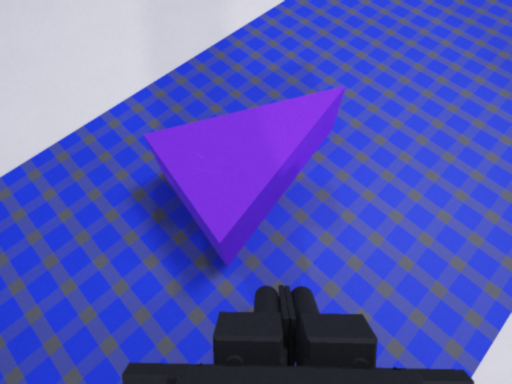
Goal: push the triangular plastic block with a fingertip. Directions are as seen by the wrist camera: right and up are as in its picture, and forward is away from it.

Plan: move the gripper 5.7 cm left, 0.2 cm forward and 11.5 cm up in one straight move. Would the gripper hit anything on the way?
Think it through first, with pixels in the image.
Path of the gripper's tip: (283, 307) to (154, 46)
Height above the table: 1.2 cm to 6.6 cm
After 2.7 cm, a finger hits the triangular plastic block at (230, 234).
Answer: Yes.

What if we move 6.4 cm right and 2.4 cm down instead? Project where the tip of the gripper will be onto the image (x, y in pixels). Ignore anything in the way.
(429, 361)
